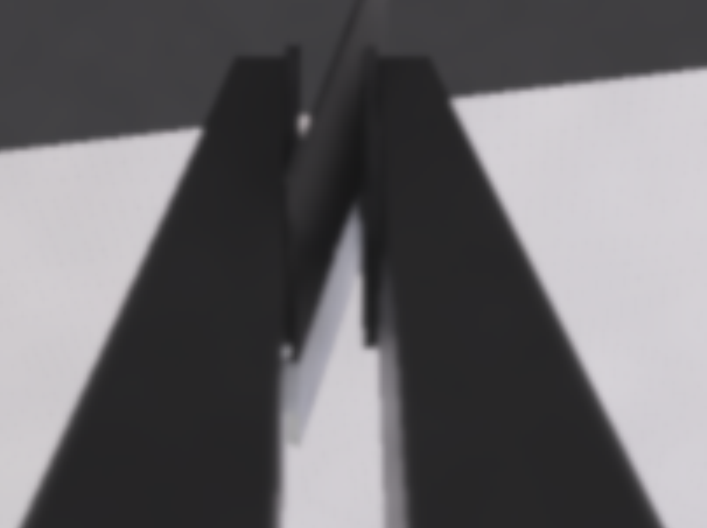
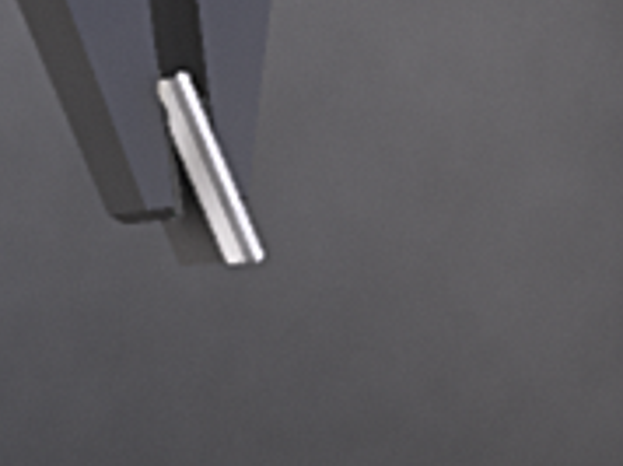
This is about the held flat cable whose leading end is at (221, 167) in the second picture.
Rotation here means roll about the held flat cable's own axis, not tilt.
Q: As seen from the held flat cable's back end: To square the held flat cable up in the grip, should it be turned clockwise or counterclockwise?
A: counterclockwise
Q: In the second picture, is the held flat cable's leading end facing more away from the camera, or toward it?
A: toward
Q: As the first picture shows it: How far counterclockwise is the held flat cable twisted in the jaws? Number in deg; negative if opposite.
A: -16
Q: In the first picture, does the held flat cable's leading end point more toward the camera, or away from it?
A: away
